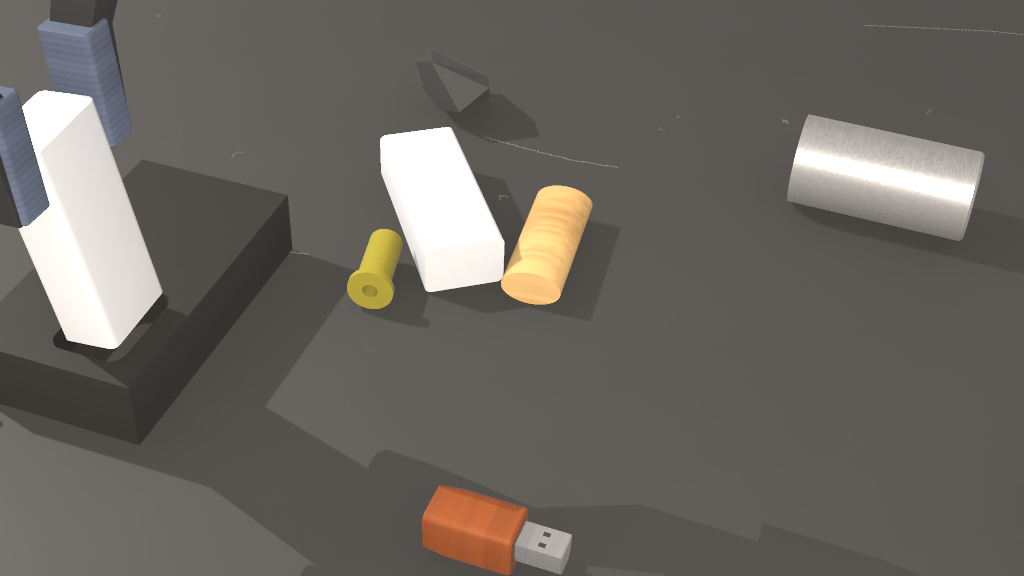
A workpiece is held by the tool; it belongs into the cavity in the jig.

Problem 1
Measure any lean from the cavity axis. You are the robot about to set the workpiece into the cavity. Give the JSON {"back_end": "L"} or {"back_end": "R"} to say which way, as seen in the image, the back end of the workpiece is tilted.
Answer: {"back_end": "L"}

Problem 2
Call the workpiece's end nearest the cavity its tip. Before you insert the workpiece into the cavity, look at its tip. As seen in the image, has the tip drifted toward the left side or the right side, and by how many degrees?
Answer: The right side, 8 degrees

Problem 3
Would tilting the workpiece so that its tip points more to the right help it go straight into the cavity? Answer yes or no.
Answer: no

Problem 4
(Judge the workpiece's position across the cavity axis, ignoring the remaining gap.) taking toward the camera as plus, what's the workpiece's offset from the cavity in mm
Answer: +2 mm

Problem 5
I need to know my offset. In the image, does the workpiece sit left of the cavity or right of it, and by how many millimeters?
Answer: Right of it, 1 mm
